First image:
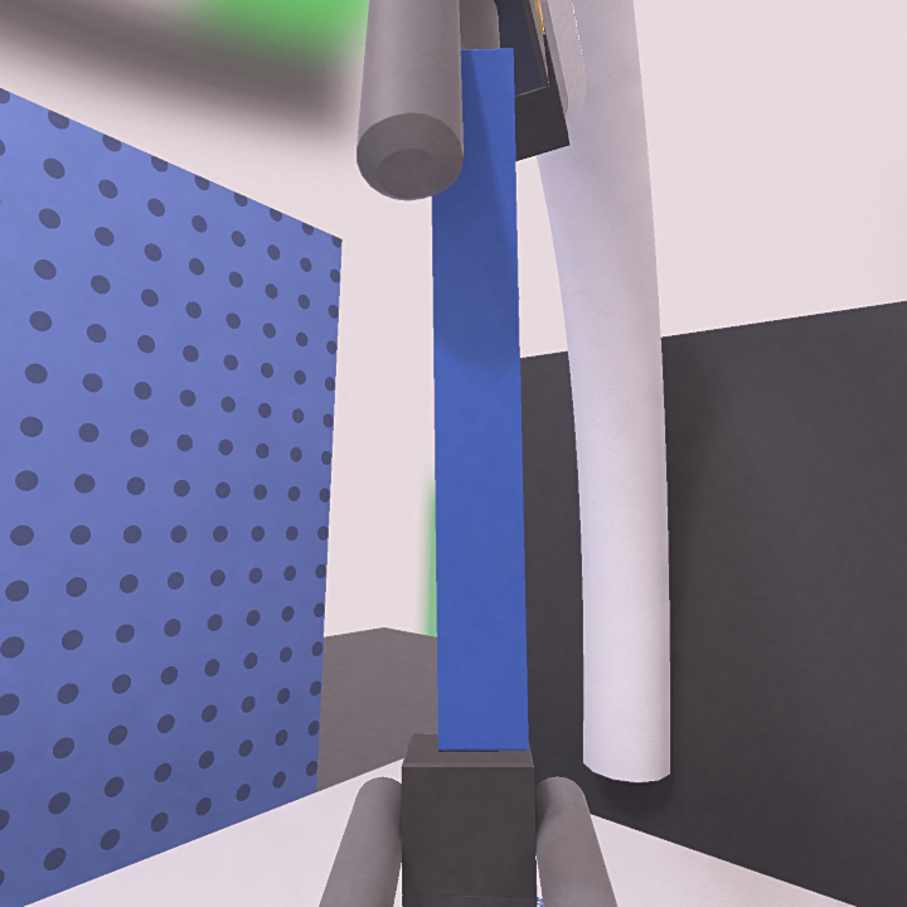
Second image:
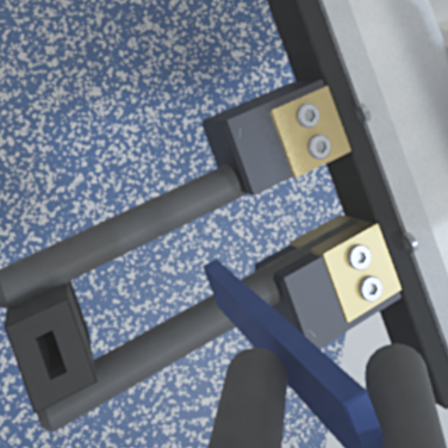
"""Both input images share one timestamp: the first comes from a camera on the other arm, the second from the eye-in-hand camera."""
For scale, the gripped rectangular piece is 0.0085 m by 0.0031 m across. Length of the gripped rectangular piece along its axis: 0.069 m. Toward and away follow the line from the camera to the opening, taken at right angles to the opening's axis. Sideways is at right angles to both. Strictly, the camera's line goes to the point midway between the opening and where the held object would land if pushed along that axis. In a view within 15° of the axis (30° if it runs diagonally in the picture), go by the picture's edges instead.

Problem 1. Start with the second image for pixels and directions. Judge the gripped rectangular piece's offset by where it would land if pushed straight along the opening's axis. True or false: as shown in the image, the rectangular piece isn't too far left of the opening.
True

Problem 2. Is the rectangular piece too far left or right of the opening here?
right

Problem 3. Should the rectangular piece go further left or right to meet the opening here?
left

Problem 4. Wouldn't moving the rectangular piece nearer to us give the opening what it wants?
No

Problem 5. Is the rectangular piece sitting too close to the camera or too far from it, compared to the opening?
Too close

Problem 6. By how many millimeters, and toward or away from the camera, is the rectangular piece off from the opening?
1.4 mm toward the camera.

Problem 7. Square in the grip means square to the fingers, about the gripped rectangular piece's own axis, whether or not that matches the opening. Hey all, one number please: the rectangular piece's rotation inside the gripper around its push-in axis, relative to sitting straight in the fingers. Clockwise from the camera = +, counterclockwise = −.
-19°
